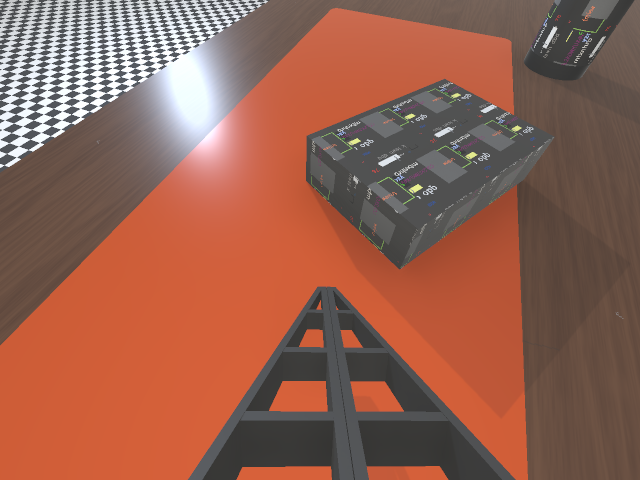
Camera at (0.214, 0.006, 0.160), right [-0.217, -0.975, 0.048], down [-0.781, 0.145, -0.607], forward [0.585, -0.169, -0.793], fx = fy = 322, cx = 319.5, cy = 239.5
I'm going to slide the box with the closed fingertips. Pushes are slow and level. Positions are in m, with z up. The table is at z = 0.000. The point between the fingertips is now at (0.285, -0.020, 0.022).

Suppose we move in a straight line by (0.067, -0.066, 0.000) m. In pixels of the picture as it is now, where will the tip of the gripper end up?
(402, 181)

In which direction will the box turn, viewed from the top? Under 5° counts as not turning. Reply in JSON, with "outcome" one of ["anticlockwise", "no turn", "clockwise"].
{"outcome": "no turn"}
